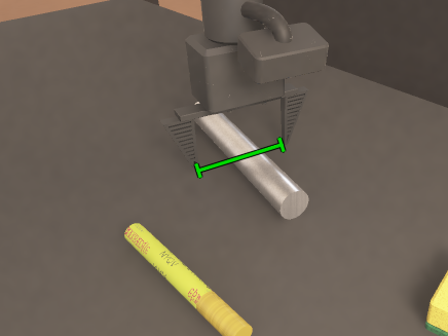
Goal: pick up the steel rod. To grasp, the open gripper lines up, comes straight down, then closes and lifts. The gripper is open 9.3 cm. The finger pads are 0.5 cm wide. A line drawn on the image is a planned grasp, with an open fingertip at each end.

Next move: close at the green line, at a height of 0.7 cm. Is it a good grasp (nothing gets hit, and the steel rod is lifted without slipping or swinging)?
Yes.
